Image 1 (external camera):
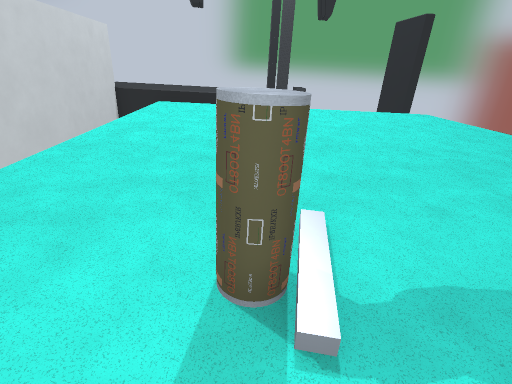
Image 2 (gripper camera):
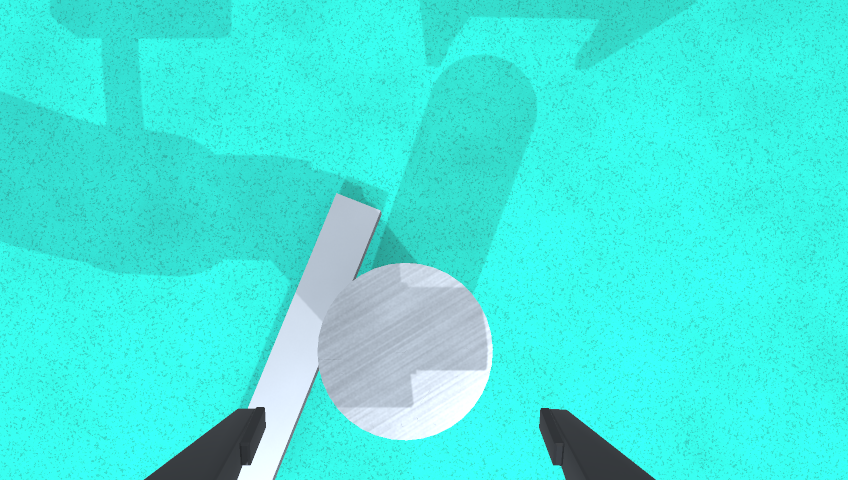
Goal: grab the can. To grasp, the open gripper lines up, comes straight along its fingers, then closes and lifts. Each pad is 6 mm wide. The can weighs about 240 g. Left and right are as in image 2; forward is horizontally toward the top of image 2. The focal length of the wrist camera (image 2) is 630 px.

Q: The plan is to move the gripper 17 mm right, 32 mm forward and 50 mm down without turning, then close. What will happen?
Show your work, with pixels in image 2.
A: Open fingertips: [355, 286] and [557, 288]
Their height above the table: 124 mm
Way in: a finger hits the can at [347, 304].
Answer: A finger hits the can on the way in.

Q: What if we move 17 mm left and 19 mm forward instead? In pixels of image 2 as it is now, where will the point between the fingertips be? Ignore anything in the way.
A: [332, 335]

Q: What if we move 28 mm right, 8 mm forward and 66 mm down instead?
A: [484, 358]
